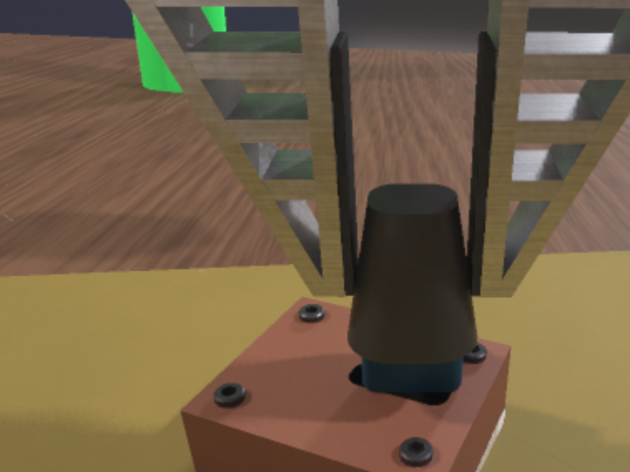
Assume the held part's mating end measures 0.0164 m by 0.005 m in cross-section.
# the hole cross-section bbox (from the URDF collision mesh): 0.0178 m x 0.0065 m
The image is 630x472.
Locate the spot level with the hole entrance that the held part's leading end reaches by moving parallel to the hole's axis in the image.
[412, 383]
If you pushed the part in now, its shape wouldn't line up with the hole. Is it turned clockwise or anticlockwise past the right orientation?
It's turned anticlockwise past it.
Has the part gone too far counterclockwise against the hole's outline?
Yes
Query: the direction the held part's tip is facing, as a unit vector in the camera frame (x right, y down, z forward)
[0.00, 0.84, 0.54]
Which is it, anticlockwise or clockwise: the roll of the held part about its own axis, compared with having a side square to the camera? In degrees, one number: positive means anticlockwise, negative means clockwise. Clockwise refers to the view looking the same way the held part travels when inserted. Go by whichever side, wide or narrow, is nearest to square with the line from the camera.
0
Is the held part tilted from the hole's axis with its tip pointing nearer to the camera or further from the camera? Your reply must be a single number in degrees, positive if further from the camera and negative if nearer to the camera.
0
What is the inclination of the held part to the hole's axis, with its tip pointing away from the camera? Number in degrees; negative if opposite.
0
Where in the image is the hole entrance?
[399, 383]
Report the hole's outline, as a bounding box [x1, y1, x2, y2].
[342, 359, 456, 409]
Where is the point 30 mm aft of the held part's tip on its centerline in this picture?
[412, 217]
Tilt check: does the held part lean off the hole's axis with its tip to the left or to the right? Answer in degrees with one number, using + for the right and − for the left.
0
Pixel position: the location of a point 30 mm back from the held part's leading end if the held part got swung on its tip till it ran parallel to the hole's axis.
[412, 217]
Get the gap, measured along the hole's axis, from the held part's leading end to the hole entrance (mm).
0.1 mm
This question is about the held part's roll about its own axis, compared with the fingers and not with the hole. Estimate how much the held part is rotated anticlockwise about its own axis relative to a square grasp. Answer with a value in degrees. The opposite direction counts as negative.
0
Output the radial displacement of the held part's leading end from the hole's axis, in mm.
2.1 mm
